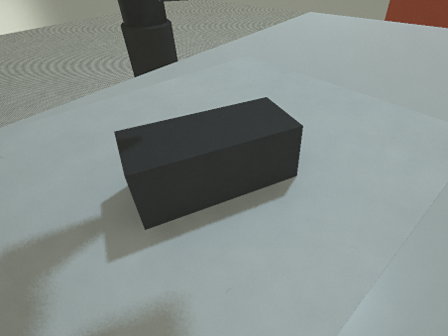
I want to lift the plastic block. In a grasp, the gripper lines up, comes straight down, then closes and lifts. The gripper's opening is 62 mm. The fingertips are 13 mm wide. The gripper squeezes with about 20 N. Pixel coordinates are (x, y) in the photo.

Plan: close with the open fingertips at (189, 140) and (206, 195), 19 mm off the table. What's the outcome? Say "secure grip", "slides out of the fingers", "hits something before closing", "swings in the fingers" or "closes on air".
secure grip
